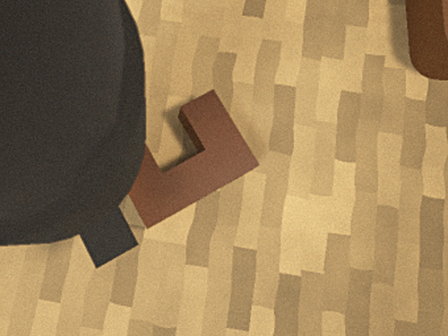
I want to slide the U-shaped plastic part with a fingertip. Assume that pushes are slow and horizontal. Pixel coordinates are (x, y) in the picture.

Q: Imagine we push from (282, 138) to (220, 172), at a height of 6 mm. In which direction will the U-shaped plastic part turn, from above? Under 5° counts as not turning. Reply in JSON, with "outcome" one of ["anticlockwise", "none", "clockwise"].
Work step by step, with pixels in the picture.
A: In the picture, it goes mostly left.
The center of mass is at (182, 164).
The push's line passes below the center of mass.
Pushing left, below the center of mass, turns it clockwise.
Answer: {"outcome": "clockwise"}
